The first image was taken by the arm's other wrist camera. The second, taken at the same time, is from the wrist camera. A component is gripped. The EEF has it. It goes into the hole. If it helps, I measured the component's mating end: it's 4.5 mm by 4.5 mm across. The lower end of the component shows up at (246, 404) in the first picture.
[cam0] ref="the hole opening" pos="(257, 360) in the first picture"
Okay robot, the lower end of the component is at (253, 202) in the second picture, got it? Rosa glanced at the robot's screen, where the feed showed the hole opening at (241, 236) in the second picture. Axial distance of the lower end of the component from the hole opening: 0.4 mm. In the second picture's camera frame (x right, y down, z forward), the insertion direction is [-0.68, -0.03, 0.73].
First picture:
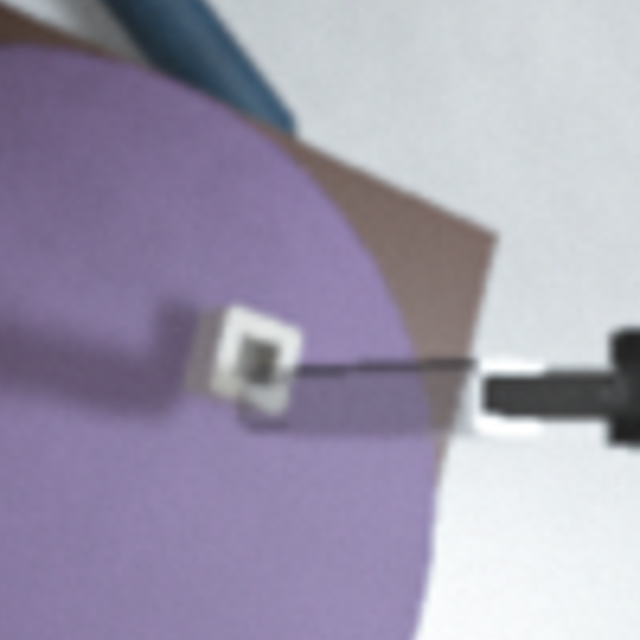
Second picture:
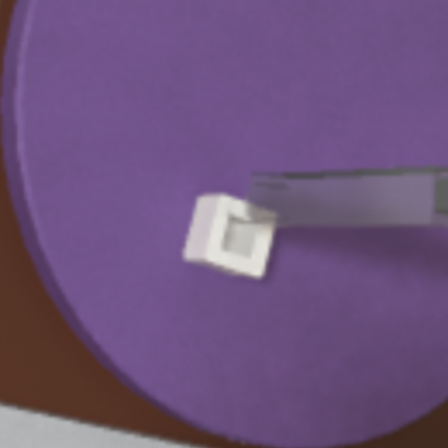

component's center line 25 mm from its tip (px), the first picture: (378, 400)
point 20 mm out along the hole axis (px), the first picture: (361, 354)
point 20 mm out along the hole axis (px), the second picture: (321, 236)
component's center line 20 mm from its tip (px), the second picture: (333, 200)
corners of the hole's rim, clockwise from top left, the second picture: (231, 214), (260, 224), (252, 257), (222, 248)
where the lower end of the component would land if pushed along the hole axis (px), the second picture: (251, 202)
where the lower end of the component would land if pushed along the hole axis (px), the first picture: (244, 404)
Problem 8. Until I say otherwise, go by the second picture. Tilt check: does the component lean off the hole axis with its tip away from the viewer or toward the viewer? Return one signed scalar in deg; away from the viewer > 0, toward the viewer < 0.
0
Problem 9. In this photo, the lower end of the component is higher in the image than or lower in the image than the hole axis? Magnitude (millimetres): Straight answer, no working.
5 mm higher
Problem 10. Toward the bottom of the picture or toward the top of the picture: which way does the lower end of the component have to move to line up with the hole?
down
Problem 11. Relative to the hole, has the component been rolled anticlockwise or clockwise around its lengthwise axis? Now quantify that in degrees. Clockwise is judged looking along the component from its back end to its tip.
Unclear from this view: somewhere between 3 degrees clockwise and 27 degrees anticlockwise. A closer look or another angle would help.
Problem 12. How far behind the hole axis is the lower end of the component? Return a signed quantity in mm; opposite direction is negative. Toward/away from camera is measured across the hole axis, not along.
2
